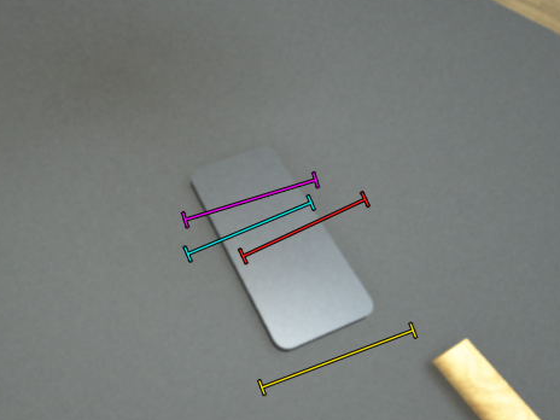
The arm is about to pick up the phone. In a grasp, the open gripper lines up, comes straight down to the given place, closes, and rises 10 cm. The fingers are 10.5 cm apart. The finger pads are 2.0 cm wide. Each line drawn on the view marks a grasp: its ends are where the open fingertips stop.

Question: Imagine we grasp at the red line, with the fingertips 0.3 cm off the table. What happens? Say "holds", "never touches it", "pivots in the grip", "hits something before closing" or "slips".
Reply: hits something before closing
